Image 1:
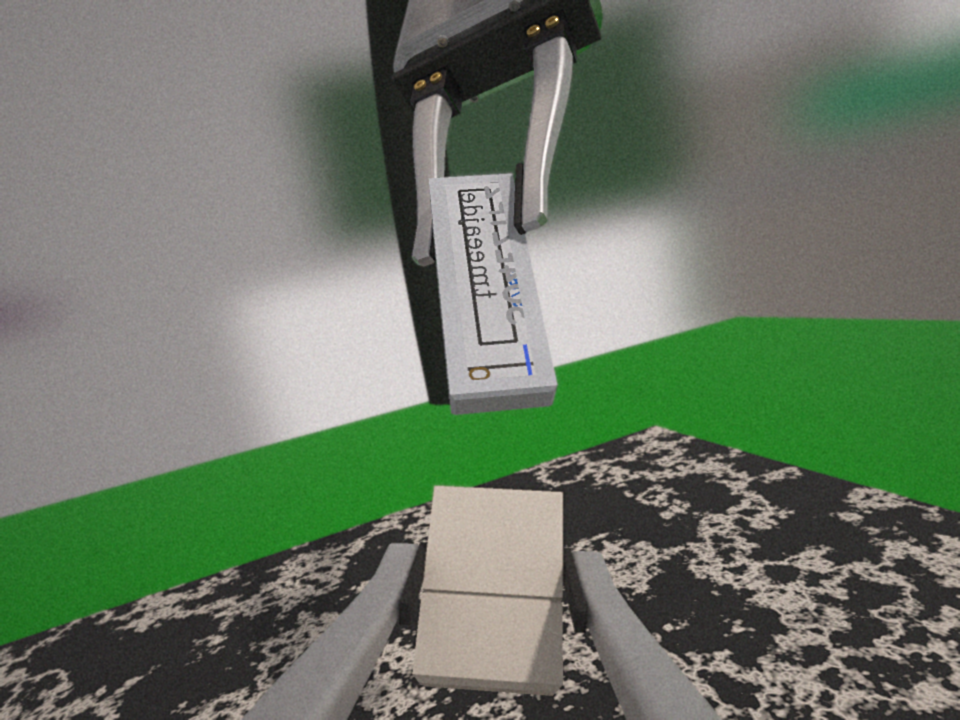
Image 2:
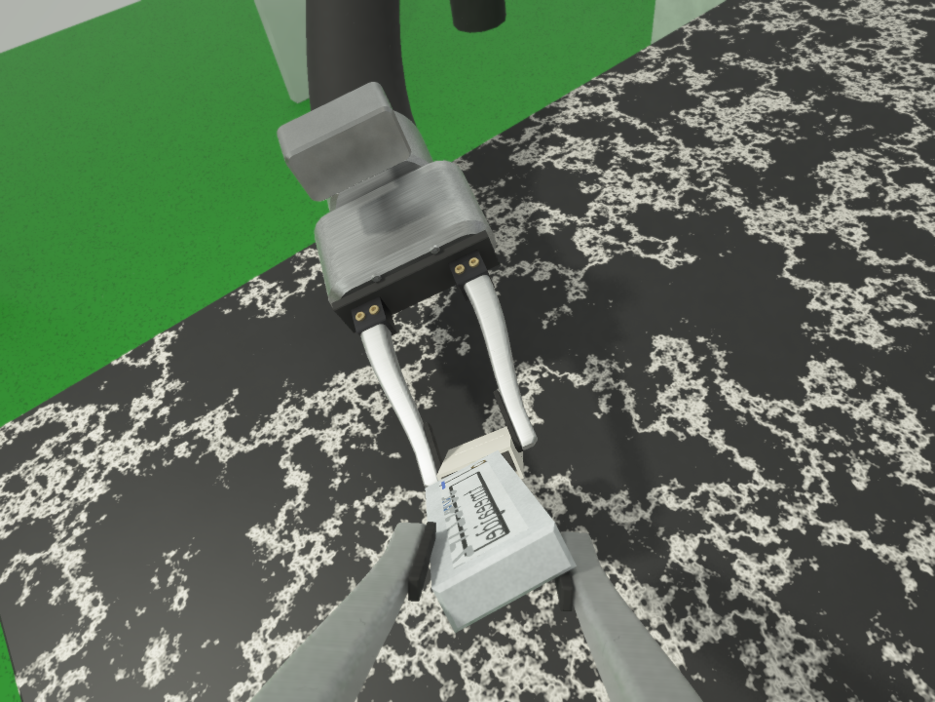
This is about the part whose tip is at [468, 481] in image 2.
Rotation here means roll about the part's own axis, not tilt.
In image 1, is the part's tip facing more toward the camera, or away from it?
Toward

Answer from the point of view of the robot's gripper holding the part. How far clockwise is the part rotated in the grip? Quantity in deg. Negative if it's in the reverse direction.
-29
